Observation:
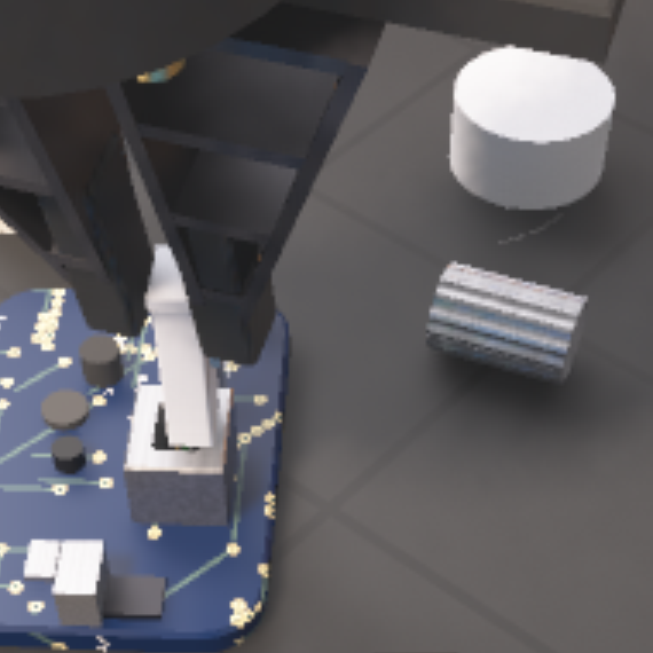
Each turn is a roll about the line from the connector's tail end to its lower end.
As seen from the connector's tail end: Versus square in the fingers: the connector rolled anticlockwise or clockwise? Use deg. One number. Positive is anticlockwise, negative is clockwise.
15
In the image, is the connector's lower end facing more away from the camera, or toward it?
away
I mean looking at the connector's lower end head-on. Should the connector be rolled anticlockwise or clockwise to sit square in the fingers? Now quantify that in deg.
anticlockwise, 15°
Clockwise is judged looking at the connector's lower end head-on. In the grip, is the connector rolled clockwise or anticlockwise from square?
clockwise
